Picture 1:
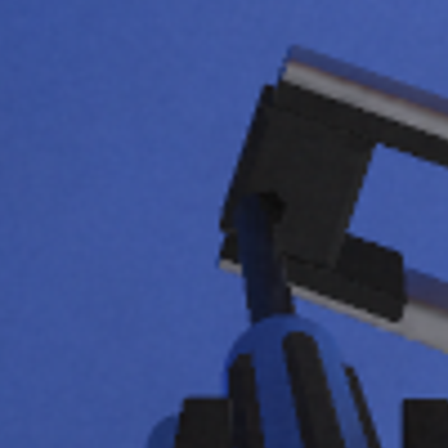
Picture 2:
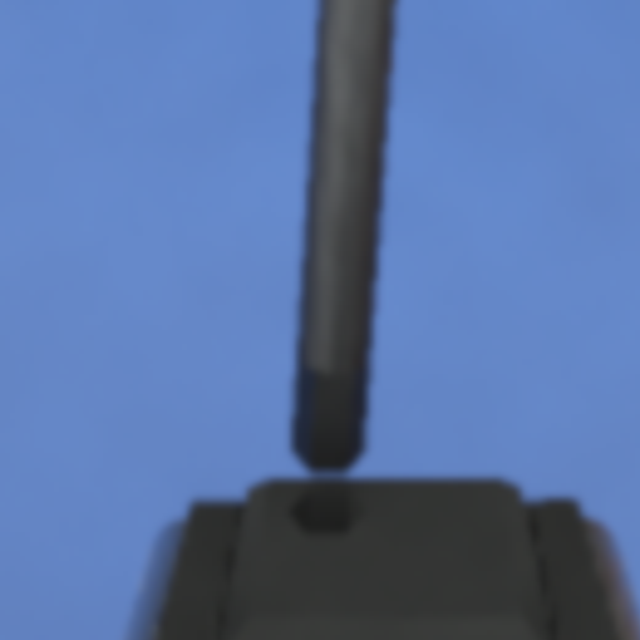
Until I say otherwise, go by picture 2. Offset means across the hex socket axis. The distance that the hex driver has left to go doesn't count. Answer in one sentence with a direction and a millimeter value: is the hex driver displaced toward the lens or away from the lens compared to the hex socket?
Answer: It is displaced 3 mm away from the lens.
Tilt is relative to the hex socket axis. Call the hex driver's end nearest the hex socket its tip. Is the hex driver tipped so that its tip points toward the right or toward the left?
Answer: Its tip points toward the left.
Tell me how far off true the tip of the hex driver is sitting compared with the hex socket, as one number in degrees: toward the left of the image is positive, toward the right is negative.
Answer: 4°
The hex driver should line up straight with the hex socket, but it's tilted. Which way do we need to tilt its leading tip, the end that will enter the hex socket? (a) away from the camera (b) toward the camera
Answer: b
